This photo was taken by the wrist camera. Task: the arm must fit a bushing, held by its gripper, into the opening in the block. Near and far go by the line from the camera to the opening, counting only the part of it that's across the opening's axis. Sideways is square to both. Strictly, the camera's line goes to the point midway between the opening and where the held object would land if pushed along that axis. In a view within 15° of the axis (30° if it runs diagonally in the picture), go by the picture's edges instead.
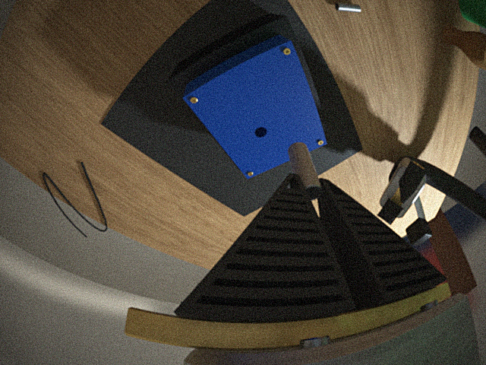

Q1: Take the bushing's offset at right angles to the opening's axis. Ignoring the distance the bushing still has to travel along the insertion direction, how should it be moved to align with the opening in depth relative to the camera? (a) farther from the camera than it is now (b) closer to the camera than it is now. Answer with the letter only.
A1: a
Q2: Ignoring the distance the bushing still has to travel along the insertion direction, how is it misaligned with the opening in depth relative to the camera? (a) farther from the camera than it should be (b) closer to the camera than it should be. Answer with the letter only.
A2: b
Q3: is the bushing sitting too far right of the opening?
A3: yes
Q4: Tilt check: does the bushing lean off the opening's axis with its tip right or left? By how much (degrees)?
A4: 5 deg right
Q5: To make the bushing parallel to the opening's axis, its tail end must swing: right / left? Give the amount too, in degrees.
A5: 5 deg right
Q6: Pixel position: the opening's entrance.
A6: [260, 132]
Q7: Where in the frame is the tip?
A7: [297, 150]
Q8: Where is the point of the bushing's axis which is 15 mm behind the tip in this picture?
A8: [304, 173]
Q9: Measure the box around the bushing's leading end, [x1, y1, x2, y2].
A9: [287, 142, 307, 158]
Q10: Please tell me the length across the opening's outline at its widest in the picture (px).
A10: 13
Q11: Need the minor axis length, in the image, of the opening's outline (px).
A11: 10
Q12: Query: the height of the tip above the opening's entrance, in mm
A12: 61.7
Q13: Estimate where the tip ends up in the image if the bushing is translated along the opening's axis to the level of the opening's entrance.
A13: [268, 94]
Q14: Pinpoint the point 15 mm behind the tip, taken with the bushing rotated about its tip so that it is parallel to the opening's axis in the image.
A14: [308, 173]
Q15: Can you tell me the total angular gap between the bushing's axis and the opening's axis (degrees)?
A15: 7
